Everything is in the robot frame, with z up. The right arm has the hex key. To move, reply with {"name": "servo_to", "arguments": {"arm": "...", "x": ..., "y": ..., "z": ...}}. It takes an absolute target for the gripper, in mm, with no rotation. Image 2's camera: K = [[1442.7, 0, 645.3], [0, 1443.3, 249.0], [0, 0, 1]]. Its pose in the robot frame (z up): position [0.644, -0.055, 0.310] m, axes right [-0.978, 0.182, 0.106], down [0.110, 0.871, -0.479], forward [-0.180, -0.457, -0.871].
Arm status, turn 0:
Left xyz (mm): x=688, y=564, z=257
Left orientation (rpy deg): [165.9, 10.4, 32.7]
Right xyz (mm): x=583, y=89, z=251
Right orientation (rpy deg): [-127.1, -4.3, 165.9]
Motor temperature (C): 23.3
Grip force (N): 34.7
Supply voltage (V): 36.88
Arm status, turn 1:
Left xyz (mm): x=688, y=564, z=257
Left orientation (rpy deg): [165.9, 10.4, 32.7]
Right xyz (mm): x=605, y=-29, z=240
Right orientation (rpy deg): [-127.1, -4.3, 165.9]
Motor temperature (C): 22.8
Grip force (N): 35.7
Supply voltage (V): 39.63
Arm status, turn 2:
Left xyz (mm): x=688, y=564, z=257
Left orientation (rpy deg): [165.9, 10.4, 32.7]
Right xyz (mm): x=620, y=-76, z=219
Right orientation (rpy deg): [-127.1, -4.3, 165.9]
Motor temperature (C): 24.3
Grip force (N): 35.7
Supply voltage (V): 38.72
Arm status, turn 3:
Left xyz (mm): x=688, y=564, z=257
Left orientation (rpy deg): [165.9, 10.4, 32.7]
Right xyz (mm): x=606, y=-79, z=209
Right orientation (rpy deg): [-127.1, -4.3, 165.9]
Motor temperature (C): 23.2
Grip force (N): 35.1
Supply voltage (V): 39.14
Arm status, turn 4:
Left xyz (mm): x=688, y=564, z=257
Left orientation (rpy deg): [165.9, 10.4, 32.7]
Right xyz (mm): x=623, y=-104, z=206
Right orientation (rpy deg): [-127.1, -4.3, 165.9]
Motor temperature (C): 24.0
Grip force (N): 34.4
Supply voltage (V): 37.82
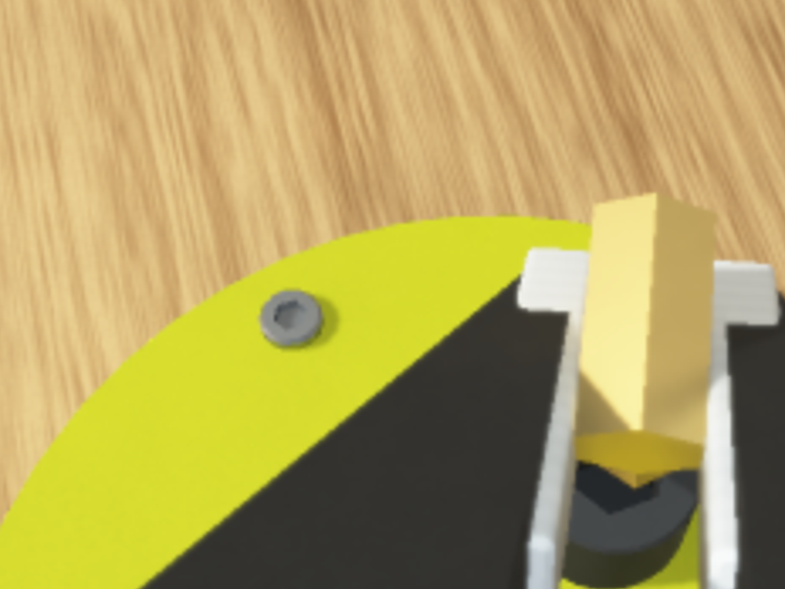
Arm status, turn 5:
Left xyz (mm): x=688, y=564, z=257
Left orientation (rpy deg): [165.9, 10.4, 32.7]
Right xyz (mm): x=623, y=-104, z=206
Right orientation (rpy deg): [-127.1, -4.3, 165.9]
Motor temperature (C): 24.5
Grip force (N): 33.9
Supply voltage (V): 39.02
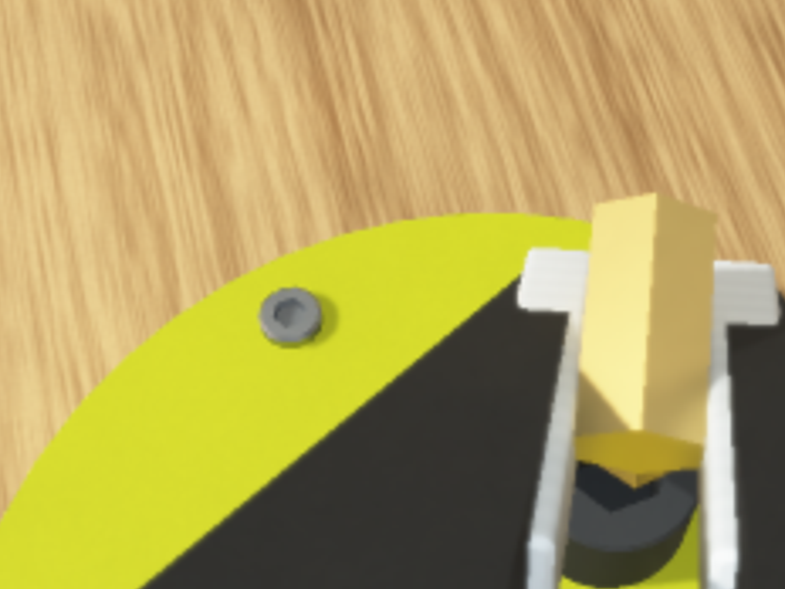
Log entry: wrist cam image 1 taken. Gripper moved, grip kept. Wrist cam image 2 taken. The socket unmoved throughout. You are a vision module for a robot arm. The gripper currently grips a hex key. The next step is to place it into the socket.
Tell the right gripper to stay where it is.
{"name": "servo_to", "arguments": {"arm": "right", "x": 623, "y": -104, "z": 206}}
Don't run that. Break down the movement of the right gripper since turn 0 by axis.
x=40, y=-193, z=-45
